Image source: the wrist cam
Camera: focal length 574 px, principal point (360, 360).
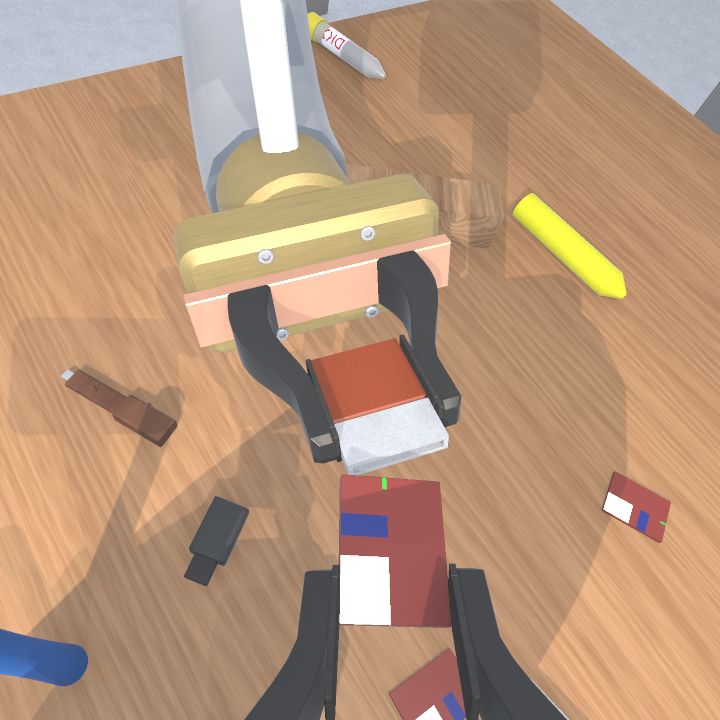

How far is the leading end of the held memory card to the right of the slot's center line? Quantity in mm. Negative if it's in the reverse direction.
-4.2
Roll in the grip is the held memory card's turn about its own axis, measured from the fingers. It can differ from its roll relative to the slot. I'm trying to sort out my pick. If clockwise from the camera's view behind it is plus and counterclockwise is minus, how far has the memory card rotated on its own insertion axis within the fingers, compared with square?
13.5°
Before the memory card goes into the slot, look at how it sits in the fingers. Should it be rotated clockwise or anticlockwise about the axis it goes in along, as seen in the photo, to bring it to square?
It should be rotated anticlockwise.
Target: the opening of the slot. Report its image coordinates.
(399, 456)
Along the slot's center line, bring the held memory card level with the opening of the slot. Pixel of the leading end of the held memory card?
(378, 451)
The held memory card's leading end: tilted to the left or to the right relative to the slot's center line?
Right
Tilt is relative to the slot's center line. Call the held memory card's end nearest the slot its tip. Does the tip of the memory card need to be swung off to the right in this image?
No.
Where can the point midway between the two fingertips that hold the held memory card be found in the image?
(393, 581)
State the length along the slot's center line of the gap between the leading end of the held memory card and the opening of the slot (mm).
8.5
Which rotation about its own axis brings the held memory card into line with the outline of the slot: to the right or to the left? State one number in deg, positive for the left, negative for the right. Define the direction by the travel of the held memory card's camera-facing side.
13.5
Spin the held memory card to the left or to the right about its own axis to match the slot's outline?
Left
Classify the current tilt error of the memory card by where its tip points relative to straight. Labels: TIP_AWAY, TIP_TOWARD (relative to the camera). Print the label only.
TIP_TOWARD
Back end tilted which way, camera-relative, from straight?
Away from the camera.
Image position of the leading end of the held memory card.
(390, 479)
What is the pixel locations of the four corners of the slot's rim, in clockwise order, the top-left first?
(352, 467), (443, 440), (443, 446), (353, 473)
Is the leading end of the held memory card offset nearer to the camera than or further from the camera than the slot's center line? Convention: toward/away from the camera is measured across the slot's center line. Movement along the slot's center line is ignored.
Nearer
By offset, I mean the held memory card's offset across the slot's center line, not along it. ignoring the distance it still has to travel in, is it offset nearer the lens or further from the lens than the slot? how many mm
nearer the lens, 5.8 mm
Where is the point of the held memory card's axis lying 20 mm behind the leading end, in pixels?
(393, 566)
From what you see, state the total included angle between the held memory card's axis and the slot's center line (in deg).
21.6
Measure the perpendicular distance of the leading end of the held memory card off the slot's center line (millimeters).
7.2
